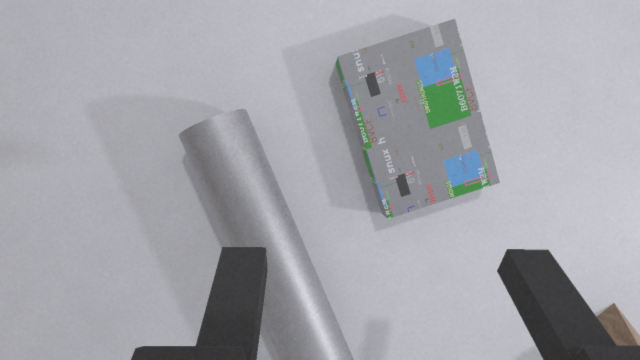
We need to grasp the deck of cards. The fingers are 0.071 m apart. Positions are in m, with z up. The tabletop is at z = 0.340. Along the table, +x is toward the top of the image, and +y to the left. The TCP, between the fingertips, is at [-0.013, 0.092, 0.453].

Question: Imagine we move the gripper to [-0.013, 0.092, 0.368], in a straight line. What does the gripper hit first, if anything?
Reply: The steel rod
